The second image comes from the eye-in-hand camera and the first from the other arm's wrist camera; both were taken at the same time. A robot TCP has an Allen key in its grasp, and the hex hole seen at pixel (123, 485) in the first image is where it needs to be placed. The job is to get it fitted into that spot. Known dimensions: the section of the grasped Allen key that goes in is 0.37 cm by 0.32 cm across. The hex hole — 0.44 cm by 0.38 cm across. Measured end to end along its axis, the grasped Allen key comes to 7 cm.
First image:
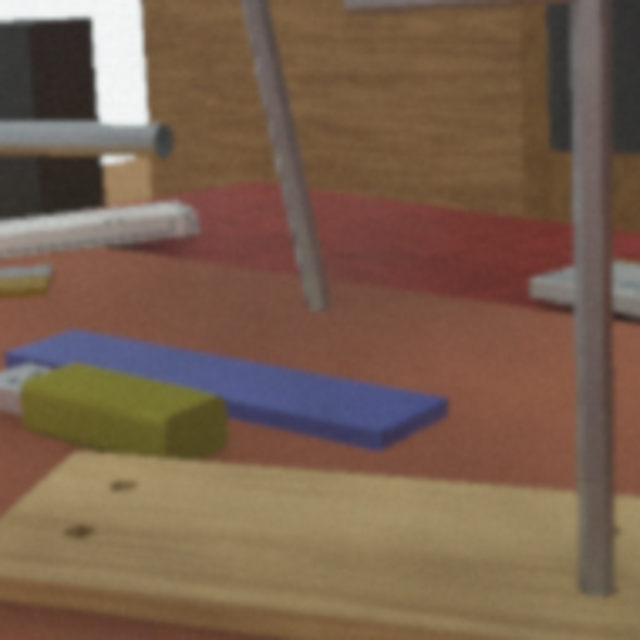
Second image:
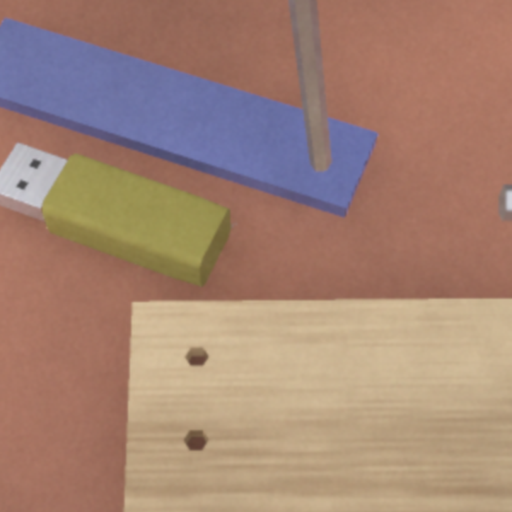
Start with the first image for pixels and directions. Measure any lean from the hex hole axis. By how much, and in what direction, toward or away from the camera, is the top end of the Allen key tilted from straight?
3° toward the camera
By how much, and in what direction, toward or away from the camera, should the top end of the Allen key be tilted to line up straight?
3° away from the camera
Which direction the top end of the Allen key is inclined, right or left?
It is inclined to the left.
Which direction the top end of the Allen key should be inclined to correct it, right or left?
It should be inclined to the right.
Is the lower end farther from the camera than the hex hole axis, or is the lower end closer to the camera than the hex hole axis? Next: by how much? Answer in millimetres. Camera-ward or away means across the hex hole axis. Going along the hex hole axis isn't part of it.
farther, 18.7 mm
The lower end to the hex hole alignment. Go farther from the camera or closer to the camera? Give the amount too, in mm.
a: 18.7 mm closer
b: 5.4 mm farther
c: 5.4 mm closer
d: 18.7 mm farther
a
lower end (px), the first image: (320, 308)
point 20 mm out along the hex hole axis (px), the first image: (113, 344)
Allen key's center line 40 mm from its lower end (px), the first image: (262, 37)
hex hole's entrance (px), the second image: (196, 356)
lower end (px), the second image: (320, 163)
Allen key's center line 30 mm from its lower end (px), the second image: (306, 37)
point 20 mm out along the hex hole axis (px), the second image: (189, 296)
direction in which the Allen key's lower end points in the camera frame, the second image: [0.12, 0.26, 0.96]
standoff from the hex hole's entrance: 18.9 mm
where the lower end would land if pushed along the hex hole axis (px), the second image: (314, 230)
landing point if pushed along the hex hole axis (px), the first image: (326, 433)
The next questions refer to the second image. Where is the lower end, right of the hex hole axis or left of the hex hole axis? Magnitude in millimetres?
right, 21.3 mm
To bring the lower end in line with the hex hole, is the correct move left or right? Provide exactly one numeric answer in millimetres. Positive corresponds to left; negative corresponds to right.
21.3
